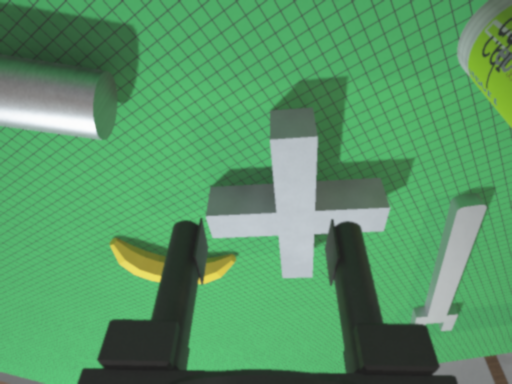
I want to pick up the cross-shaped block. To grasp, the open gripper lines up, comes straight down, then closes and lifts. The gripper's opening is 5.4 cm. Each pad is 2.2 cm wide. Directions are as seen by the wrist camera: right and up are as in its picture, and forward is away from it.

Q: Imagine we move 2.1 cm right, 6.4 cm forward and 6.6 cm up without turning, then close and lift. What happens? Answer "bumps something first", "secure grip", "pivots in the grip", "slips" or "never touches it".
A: secure grip

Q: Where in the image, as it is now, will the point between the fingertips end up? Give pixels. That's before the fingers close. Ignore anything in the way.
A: [296, 116]

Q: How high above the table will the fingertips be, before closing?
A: 0.9 cm
